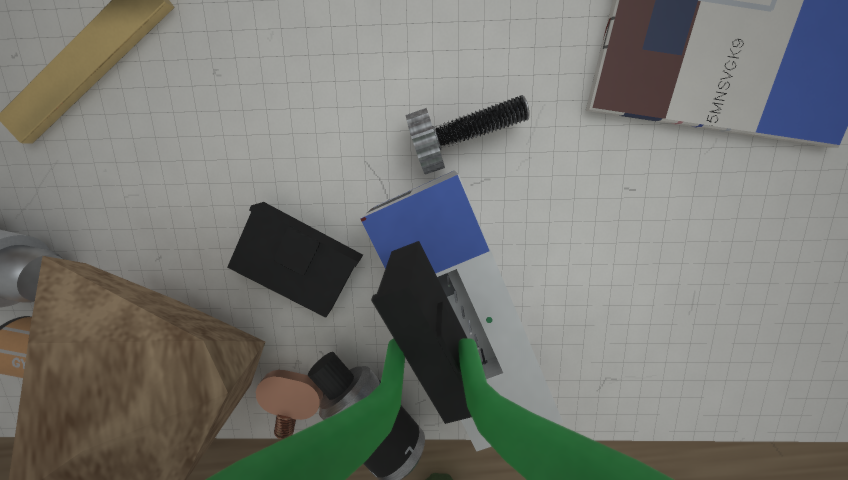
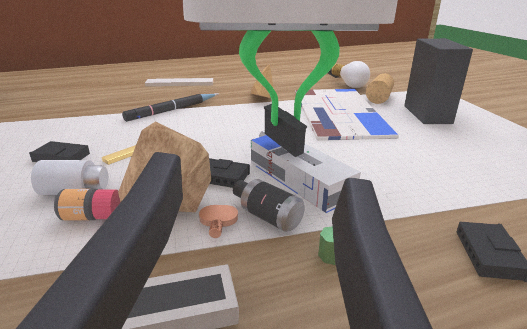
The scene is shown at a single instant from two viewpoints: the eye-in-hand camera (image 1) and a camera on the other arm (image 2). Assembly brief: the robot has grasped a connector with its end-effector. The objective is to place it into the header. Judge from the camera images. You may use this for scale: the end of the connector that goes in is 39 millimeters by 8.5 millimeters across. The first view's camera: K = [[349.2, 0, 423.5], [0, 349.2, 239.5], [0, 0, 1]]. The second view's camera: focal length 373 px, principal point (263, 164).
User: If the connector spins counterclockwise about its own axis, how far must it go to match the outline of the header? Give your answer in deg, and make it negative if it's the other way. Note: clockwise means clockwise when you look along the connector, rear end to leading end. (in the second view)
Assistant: 0

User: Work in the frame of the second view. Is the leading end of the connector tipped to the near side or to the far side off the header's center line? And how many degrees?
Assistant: 10° to the far side

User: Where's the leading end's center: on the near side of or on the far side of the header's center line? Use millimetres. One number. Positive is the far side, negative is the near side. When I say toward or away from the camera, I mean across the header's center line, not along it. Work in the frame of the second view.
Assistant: 8.0

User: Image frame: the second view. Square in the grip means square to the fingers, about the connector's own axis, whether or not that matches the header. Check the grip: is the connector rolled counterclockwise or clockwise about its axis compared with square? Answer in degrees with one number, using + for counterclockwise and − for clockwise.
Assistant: 24

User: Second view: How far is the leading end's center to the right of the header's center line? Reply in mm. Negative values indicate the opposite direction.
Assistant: -14.0

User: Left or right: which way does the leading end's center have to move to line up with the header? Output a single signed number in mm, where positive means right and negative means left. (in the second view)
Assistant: 14.0
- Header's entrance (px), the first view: (467, 328)
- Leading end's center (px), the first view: (433, 300)
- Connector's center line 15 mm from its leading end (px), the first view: (430, 333)
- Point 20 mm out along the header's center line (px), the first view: (474, 365)
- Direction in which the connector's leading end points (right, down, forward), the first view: [0.07, -0.41, 0.91]
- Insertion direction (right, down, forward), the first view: [0.03, -0.24, 0.97]
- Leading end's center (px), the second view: (283, 143)
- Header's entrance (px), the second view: (300, 154)
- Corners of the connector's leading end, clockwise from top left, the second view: (264, 133), (272, 130), (303, 153), (295, 157)
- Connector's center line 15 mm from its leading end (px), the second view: (284, 127)
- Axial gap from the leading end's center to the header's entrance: 5.3 mm
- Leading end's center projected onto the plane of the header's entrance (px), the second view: (283, 149)
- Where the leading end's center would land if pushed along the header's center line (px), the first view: (433, 293)
